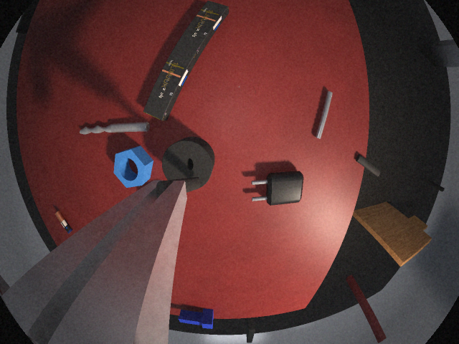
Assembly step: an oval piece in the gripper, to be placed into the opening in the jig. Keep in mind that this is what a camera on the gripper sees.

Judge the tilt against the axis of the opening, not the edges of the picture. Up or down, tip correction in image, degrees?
Up 19°
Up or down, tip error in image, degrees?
Down 19°
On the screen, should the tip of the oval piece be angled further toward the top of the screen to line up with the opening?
Yes
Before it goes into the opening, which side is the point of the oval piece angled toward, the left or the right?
It's angled toward the right.
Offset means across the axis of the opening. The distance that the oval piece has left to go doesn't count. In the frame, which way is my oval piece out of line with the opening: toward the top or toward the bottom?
bottom
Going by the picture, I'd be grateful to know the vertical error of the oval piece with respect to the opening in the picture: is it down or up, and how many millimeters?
Down, 14.8 mm
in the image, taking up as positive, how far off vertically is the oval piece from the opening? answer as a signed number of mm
-14.8 mm
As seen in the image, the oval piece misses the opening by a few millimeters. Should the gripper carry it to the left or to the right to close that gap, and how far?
To the left, 6.6 mm
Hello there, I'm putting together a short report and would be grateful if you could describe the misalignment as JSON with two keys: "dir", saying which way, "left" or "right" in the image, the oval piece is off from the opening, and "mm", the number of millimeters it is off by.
{"dir": "right", "mm": 6.6}
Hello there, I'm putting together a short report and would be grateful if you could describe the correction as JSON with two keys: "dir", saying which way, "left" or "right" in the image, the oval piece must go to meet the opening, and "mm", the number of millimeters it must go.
{"dir": "left", "mm": 6.6}
